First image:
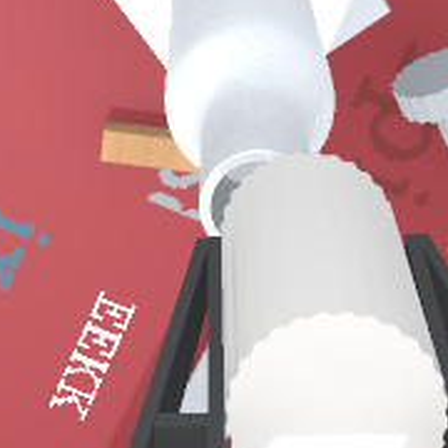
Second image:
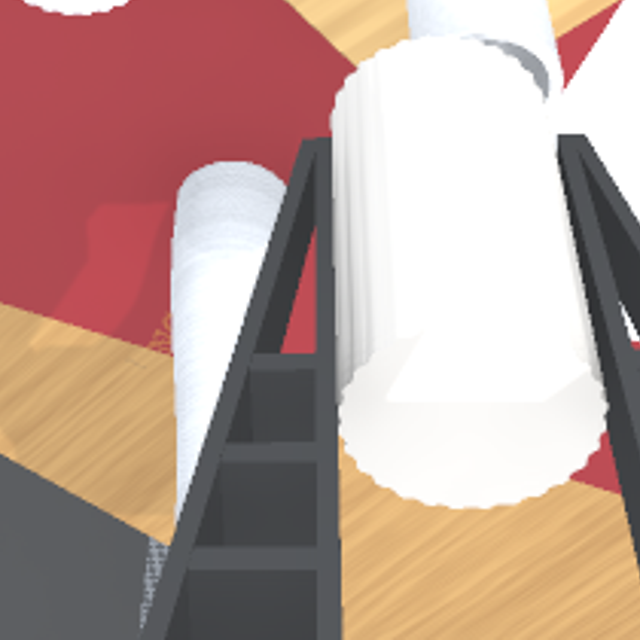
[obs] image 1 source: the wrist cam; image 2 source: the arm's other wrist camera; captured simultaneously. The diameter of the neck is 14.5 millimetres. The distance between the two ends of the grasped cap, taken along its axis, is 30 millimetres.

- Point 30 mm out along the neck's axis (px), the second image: (532, 369)

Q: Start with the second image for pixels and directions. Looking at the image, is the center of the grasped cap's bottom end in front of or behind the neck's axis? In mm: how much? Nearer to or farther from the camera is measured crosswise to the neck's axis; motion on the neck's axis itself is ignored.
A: 1.3 mm in front

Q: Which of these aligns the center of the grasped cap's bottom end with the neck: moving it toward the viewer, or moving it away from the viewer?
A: Away
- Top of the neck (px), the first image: (259, 207)
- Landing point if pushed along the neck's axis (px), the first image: (304, 212)
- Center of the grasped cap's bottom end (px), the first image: (307, 233)
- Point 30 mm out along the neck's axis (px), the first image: (275, 369)
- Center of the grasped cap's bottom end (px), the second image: (438, 120)
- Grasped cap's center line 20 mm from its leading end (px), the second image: (459, 303)

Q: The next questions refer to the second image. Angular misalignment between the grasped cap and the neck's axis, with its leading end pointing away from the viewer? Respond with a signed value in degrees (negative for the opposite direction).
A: 1
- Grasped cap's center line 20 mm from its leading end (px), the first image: (325, 344)
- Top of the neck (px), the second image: (489, 87)

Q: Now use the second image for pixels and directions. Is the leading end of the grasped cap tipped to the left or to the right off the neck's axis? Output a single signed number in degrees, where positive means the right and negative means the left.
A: 0
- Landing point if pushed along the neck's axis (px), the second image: (434, 82)
